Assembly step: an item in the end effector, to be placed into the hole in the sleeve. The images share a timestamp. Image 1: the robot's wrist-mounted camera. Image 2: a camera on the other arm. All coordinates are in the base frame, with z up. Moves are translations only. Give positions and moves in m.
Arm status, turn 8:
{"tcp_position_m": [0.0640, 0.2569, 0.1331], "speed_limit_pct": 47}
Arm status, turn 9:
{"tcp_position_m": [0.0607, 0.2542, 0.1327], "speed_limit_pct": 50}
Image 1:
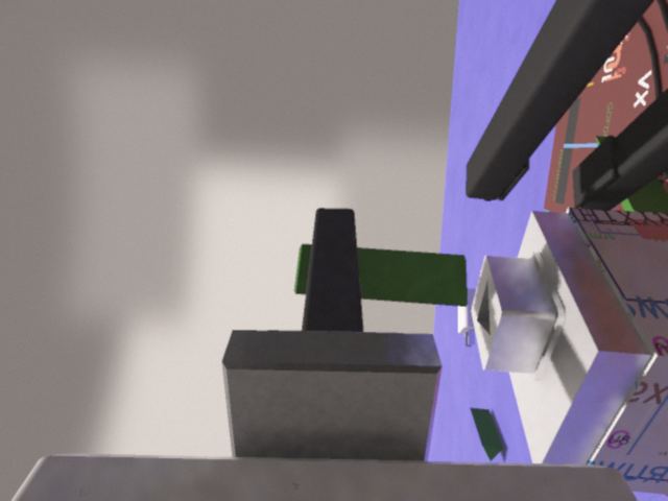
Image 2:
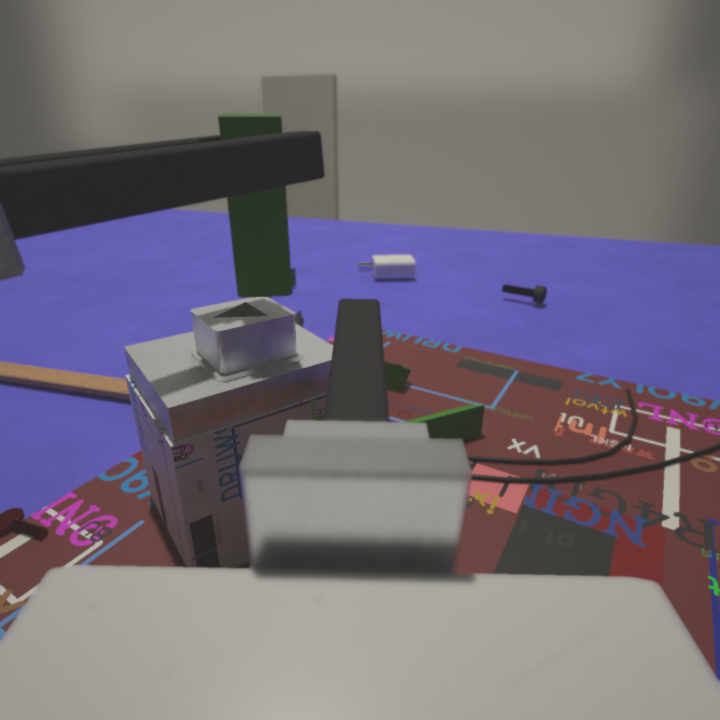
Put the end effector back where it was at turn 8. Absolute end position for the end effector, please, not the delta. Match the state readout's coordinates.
[0.0640, 0.2569, 0.1331]
